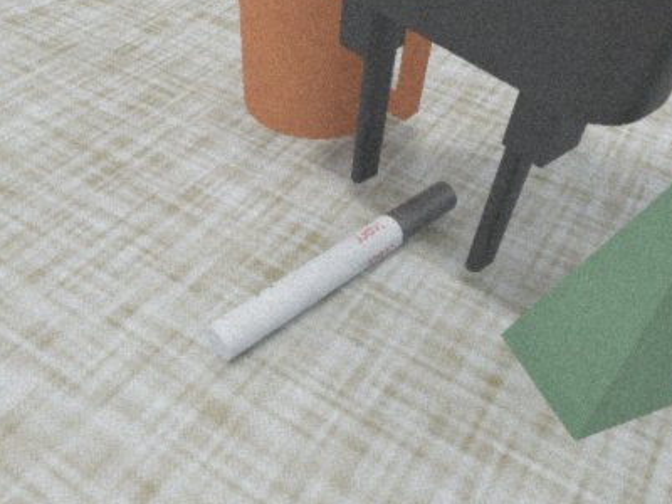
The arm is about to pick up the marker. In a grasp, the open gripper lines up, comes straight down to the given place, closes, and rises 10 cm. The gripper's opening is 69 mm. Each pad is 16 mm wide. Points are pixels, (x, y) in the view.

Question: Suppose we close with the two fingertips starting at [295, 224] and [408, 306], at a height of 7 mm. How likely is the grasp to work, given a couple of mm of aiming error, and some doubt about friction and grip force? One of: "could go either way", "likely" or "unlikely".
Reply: likely
